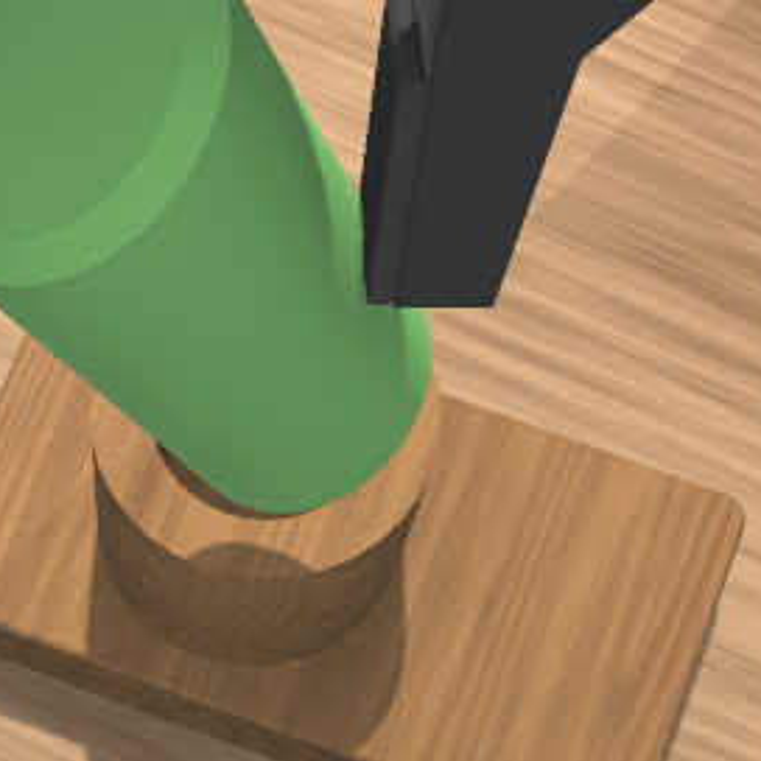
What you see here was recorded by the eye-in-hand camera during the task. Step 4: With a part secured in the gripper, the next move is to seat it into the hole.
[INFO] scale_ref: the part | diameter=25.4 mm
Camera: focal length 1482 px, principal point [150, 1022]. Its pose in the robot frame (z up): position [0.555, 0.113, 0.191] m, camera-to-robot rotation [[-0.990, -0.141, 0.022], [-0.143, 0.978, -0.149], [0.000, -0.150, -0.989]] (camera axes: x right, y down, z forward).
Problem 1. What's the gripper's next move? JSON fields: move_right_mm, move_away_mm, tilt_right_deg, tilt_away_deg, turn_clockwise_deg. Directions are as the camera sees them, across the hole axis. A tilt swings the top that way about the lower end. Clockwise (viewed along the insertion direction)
{"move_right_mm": -3.8, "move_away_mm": 10.3, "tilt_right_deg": 23, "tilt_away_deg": 13, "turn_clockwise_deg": 0}
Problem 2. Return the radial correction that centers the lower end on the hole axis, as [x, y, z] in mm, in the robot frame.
[3.7, -10.4, 0.0]
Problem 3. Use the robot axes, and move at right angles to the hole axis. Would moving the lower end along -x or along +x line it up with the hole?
+x
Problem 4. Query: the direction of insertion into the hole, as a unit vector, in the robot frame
[0.00, 0.00, -1.00]
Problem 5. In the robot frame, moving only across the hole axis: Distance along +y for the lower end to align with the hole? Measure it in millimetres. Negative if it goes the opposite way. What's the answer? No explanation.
-10.4
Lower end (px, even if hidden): [306, 386]
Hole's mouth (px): [265, 412]
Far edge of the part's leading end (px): [315, 273]
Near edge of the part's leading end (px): [298, 498]
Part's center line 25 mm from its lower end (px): [204, 267]
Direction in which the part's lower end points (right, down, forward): [0.43, 0.00, 0.90]
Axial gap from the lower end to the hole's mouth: 22.4 mm
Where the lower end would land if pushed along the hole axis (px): [285, 502]
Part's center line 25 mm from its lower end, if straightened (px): [339, 205]
